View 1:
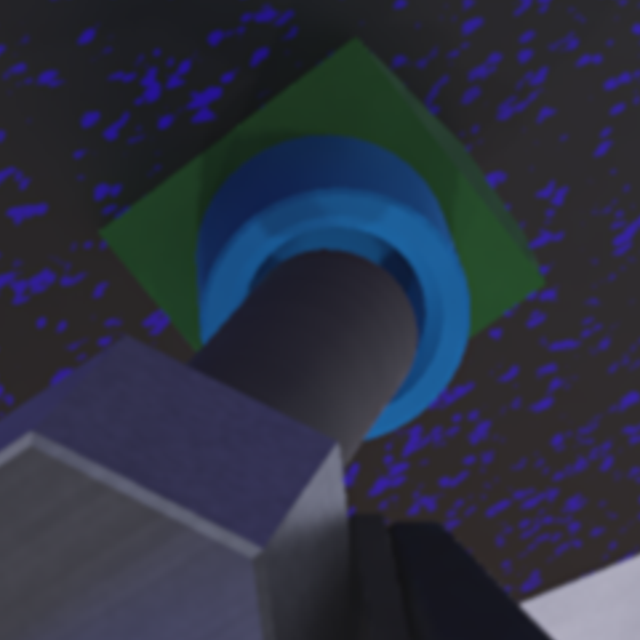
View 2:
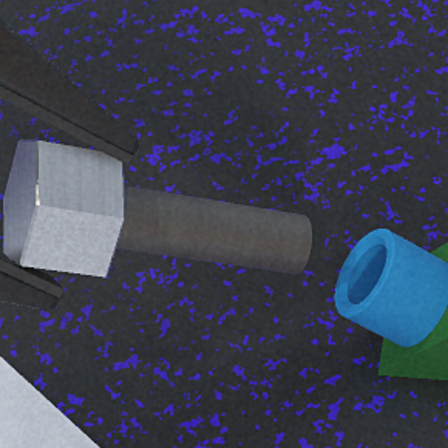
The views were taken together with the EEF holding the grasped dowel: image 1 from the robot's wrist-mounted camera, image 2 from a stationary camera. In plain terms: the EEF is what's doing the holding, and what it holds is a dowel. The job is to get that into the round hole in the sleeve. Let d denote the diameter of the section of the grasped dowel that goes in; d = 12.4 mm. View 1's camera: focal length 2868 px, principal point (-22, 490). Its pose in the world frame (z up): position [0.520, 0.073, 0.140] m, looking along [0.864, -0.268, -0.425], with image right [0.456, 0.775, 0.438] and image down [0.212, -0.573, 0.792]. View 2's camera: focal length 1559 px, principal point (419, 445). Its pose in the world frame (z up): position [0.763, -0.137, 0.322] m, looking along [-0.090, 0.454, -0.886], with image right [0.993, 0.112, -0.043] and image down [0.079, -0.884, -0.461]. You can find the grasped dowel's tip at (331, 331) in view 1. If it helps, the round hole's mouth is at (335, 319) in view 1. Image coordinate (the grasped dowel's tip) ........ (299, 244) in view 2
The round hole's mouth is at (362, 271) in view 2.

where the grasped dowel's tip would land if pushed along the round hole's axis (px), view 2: (353, 273)
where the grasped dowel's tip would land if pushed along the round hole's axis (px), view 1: (319, 273)
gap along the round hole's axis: 14.1 mm
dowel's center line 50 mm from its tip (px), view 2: (62, 208)
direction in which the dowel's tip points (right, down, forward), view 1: [0.35, -0.36, 0.86]
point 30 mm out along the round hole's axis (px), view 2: (244, 208)
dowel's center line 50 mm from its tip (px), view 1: (114, 609)

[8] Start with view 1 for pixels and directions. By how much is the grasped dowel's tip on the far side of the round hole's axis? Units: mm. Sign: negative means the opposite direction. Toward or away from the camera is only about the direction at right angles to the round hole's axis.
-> -3.9
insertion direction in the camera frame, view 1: [0.05, -0.37, 0.93]

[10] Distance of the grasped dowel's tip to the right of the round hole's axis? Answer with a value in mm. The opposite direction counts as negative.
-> -0.4

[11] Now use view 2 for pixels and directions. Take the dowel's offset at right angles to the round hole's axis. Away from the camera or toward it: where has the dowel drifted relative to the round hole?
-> Away from it

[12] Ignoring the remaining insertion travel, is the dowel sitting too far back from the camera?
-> Yes.
